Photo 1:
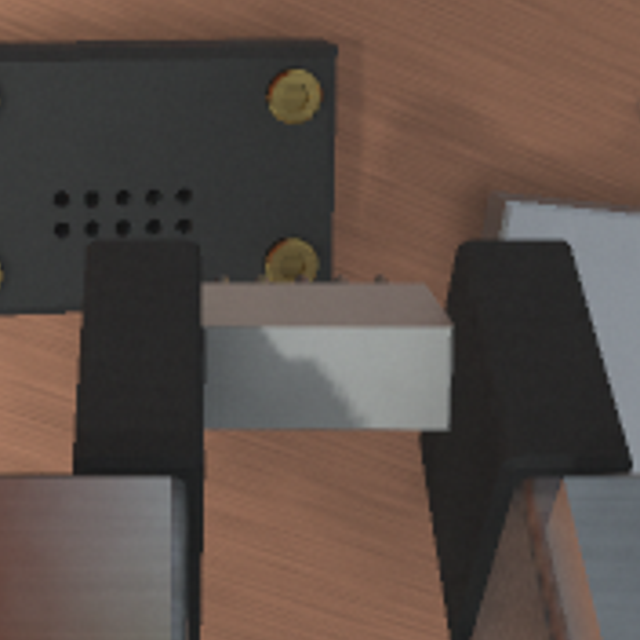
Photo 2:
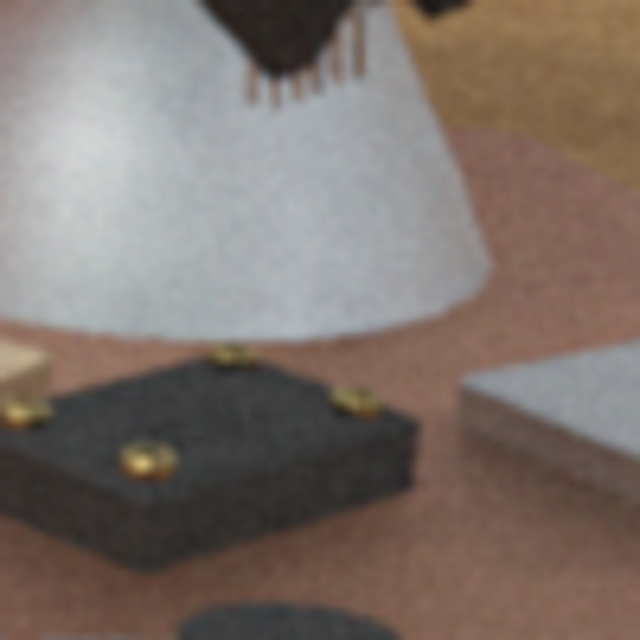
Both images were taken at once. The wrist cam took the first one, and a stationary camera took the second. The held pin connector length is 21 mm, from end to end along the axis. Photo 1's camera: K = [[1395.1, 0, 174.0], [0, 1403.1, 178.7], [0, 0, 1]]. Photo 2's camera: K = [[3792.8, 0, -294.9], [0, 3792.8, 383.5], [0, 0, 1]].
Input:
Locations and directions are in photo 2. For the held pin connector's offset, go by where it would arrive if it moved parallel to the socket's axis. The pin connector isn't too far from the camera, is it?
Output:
Yes, it is.
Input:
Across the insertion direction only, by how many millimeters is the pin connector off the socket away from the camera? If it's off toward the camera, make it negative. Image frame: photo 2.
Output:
+9.3 mm
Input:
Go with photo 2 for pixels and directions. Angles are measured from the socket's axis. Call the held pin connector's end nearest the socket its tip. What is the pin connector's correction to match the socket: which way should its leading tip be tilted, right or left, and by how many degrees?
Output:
Left, 5 degrees
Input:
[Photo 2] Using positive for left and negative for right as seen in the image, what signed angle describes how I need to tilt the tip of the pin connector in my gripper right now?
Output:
5°
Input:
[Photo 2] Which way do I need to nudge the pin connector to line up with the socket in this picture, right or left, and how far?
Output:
Left, 7.5 mm
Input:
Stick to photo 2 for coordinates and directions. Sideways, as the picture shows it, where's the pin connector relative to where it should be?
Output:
Too far right
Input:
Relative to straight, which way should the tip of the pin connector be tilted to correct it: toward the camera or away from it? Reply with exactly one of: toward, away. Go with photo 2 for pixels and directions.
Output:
toward
